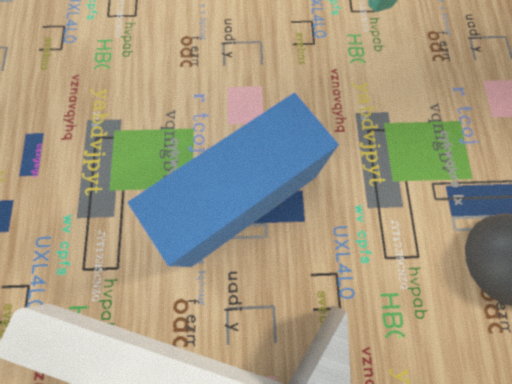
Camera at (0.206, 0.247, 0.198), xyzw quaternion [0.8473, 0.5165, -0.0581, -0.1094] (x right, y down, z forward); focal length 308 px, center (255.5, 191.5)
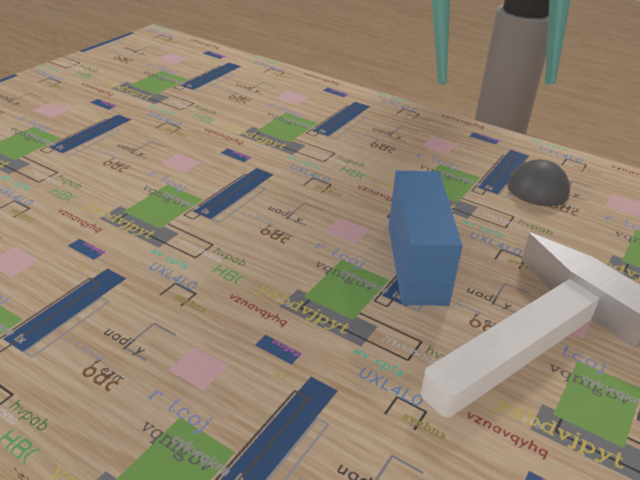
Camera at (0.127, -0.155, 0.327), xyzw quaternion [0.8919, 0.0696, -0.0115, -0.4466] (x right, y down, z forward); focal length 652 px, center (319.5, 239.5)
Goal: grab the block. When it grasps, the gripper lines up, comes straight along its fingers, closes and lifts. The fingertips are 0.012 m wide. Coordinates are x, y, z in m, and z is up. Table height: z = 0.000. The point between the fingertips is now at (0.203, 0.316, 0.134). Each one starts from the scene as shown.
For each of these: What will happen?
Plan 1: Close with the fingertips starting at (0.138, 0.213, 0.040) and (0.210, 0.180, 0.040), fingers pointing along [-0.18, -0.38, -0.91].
It slips out as the fingers close.
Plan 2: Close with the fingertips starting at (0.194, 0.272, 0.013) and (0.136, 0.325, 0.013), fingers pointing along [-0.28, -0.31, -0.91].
It slips out as the fingers close.
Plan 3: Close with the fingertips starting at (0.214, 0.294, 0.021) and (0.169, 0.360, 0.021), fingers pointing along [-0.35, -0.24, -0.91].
The fingers miss it, and close on air.
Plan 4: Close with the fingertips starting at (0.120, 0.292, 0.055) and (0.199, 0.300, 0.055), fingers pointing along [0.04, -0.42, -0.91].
It's held firmly, and lifts cleanly.
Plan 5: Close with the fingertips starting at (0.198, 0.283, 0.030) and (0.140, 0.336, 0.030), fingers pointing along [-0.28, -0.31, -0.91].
It slips out as the fingers close.
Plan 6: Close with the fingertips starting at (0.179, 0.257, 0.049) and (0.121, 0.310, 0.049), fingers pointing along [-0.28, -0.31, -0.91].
A finger hits the block on the way in.
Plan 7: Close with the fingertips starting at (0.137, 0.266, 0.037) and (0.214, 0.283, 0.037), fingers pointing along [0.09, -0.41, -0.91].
It's held firmly, and lifts cleanly.
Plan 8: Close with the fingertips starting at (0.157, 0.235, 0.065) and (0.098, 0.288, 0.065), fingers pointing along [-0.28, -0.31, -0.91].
The fingers miss it, and close on air.
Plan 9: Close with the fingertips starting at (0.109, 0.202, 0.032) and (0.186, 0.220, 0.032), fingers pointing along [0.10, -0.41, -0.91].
A finger hits the block on the way in.
